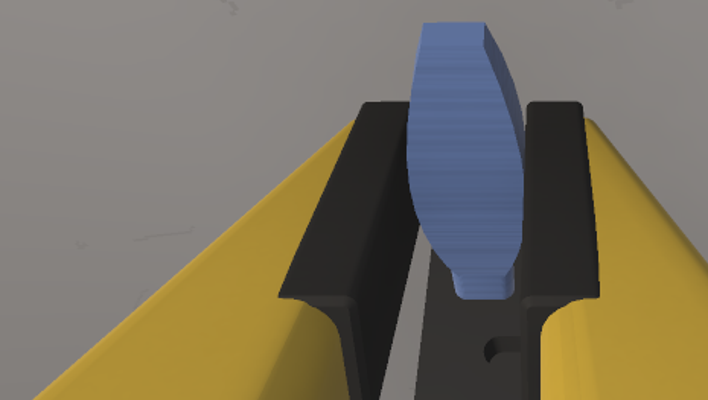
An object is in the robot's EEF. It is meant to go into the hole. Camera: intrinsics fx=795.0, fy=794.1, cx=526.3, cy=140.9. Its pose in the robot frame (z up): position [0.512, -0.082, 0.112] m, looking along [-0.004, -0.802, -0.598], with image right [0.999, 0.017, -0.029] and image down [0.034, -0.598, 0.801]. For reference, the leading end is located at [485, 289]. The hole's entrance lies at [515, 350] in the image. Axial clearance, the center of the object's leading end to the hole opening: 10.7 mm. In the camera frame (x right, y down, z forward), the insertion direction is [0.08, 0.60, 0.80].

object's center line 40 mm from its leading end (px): [459, 83]
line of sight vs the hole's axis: 23°
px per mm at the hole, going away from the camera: 7.0
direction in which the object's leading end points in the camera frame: [0.01, 0.60, 0.80]
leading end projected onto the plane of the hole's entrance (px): [494, 323]
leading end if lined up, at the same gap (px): [507, 317]
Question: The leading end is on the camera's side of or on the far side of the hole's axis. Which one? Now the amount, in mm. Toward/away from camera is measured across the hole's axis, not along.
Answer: far side, 4.6 mm
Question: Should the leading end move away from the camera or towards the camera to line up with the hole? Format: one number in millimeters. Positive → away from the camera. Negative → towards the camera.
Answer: -4.6
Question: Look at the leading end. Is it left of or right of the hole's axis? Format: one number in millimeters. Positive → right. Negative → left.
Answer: -1.8
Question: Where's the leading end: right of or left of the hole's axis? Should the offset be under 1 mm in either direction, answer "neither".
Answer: left
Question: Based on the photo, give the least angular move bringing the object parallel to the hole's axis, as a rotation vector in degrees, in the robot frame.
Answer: [0, 0, 4]
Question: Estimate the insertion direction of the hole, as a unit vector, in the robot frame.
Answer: [0.10, -0.99, 0.00]
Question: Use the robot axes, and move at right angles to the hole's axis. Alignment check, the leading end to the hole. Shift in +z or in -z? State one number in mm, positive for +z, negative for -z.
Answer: +3.9
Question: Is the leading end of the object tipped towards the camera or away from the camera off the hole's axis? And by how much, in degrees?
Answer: away, 1°
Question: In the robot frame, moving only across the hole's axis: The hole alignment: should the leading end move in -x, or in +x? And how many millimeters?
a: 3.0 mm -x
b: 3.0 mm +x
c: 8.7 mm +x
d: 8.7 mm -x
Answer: b
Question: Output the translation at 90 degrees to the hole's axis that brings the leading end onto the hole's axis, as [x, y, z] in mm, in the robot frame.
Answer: [3.0, 0.3, 3.9]
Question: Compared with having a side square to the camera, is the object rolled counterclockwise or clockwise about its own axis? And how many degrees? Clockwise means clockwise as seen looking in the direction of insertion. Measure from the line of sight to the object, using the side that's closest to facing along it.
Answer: clockwise, 9°
